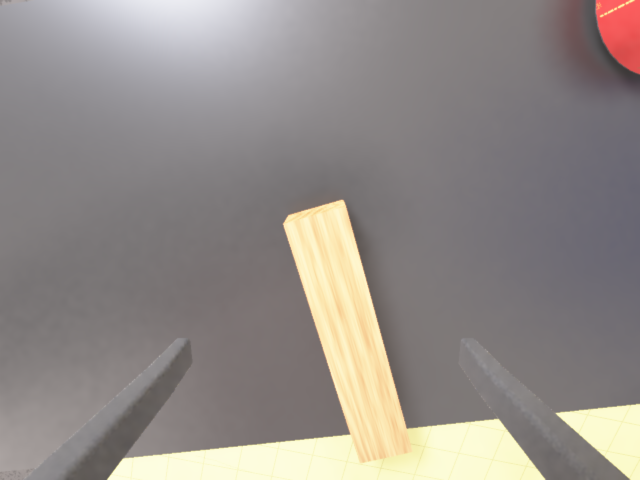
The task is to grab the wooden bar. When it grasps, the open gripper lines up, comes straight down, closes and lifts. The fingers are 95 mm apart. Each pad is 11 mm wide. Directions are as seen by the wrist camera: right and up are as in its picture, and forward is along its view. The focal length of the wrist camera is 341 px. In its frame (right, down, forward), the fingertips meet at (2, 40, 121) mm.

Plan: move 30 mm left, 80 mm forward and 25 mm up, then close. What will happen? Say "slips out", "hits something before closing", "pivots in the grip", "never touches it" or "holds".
hits something before closing

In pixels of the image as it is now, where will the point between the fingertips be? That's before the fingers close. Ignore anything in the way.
(271, 265)

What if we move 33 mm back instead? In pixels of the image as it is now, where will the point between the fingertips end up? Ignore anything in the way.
(327, 393)
